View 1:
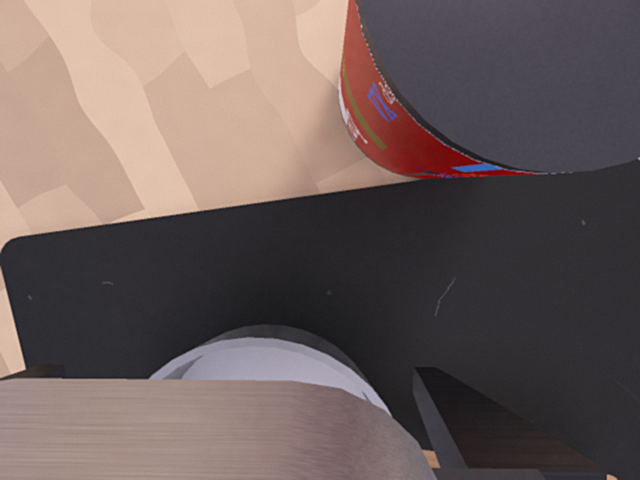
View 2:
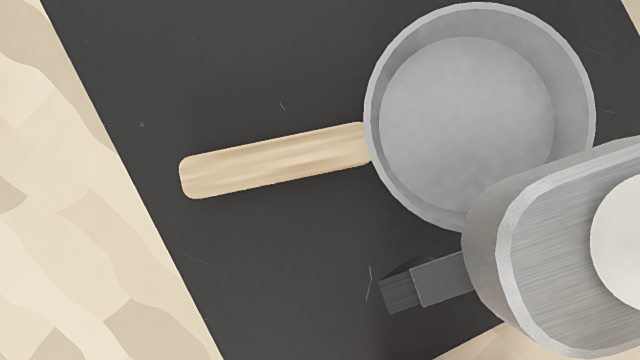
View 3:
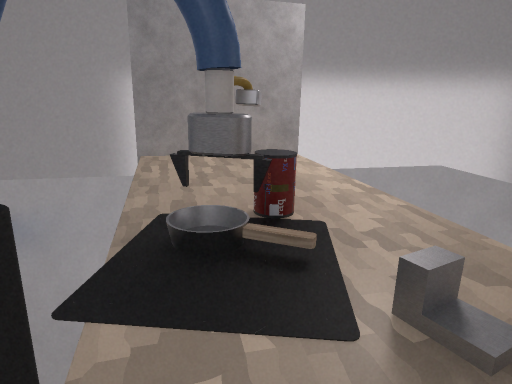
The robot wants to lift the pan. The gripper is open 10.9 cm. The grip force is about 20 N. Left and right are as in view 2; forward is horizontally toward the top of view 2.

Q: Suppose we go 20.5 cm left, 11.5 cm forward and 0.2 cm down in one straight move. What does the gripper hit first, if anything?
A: Nothing
